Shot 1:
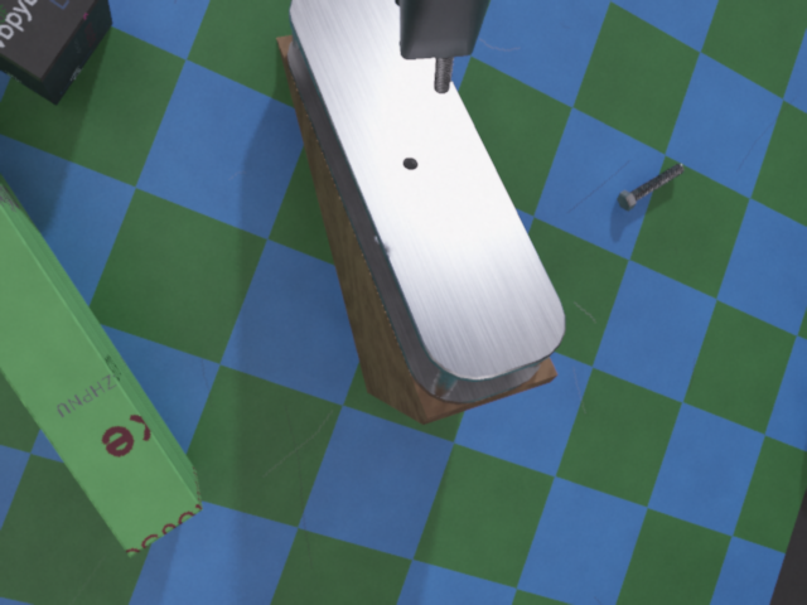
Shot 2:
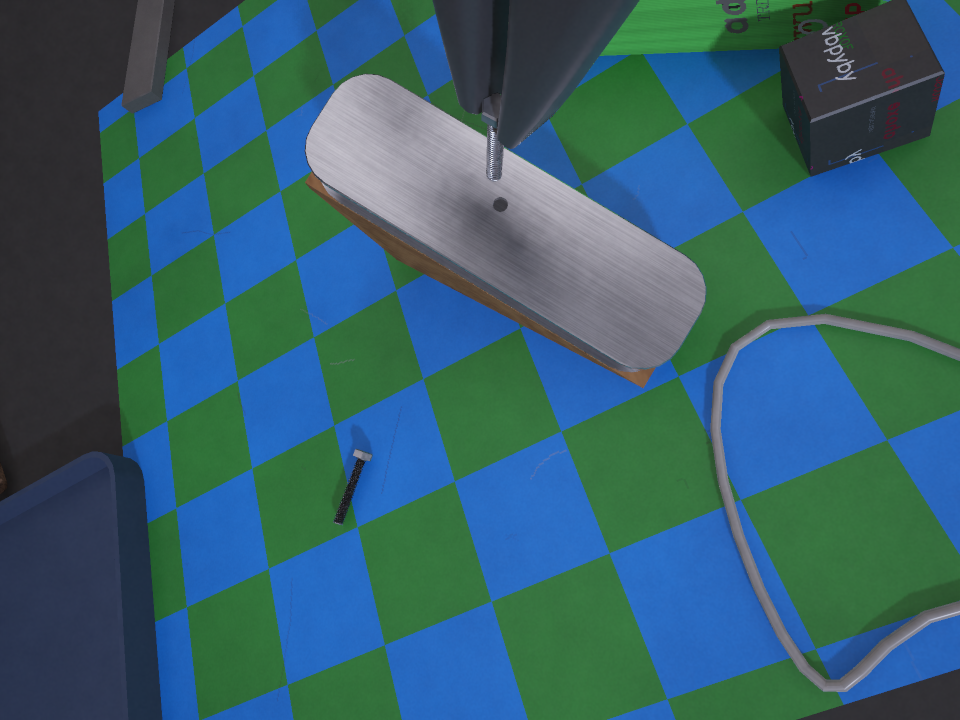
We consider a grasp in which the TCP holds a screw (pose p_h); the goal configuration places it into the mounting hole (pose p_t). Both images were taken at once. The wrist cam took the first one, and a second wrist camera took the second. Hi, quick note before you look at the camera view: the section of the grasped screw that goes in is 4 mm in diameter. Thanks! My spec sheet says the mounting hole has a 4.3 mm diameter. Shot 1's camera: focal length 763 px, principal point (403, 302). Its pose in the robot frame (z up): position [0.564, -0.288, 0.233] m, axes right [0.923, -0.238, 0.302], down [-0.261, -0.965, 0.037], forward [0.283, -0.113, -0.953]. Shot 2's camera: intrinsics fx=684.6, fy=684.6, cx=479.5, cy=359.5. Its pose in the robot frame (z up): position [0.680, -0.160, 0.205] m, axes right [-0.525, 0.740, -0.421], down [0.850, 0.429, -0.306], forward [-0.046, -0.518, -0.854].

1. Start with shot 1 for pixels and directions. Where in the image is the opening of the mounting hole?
(410, 163)

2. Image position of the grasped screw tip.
(441, 87)

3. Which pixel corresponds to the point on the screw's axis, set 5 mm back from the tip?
(442, 74)

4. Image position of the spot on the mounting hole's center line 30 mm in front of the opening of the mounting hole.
(432, 83)

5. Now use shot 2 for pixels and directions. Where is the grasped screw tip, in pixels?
(494, 174)

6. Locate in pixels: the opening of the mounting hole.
(500, 204)

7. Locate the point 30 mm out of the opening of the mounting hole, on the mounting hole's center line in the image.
(502, 168)

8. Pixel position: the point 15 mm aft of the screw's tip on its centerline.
(495, 138)

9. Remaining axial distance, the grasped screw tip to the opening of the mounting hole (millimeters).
29 mm

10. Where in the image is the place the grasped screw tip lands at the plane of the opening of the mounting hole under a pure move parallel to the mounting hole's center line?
(493, 208)

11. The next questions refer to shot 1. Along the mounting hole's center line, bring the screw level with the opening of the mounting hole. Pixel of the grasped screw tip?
(419, 165)

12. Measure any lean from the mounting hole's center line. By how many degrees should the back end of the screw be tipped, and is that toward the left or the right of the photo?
6°, toward the right.

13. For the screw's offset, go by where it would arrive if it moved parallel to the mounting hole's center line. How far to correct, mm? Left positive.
2 mm

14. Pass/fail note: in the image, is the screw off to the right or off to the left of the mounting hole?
Off to the right

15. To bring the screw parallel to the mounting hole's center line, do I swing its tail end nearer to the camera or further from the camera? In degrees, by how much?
11° further

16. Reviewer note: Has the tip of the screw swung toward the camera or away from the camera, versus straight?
The tip has swung 11° away from the camera.

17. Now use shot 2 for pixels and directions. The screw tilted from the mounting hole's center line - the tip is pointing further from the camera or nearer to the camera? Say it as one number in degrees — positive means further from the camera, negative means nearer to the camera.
-13

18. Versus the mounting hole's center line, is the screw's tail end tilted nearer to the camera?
No

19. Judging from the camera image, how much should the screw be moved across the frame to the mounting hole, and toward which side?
2 mm toward the right
